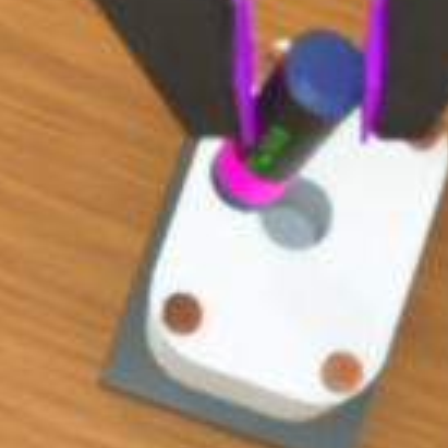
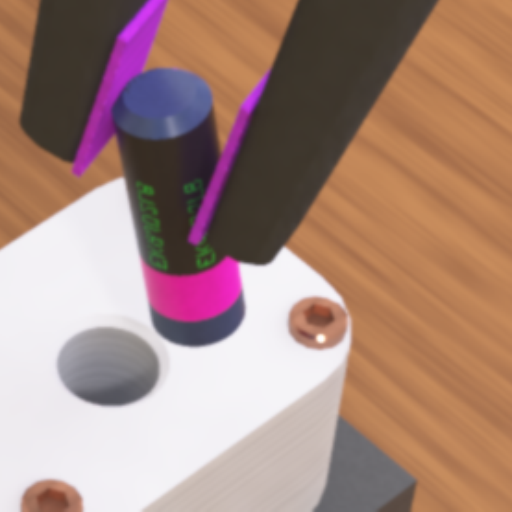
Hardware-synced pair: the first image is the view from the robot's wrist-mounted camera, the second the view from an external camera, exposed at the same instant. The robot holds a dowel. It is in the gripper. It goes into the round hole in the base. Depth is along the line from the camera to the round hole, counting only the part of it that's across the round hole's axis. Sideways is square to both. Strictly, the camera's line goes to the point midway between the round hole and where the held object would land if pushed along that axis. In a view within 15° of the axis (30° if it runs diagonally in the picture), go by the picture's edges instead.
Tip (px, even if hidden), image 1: (241,181)
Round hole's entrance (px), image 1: (297,211)
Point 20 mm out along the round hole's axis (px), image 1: (322,165)
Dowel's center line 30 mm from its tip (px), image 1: (322,78)
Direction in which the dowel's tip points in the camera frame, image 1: [-0.33, 0.12, 0.94]
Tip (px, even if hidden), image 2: (199,320)
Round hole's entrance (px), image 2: (108,360)
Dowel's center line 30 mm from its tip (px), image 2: (163,113)
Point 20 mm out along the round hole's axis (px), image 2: (121,234)
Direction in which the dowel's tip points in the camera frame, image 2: [0.18, 0.74, 0.65]
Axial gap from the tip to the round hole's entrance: 12.5 mm
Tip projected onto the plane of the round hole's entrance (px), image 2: (190,397)
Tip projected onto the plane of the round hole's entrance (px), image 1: (232,208)

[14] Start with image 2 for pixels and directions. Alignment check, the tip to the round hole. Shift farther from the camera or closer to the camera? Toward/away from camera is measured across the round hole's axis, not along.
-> Farther

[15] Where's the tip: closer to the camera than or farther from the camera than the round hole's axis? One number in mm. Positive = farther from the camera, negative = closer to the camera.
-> -3.7

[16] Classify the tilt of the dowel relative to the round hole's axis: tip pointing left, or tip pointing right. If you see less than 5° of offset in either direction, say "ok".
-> Right

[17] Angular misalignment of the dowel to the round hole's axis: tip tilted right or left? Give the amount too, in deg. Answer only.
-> Right, 11.4°

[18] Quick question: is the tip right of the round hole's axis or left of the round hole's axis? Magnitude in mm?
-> Right, 8.9 mm

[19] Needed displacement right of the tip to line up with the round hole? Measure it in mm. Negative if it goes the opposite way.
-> -8.9

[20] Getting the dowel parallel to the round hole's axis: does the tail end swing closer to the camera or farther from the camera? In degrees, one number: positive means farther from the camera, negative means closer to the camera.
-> -0.7

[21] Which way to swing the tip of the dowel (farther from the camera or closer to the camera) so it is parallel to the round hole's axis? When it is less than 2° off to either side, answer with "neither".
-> neither

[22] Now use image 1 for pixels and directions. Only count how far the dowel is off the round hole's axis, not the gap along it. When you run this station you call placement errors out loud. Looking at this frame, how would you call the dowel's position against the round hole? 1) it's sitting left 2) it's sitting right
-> 1

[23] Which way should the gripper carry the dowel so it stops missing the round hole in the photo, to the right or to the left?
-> It should carry it to the right.
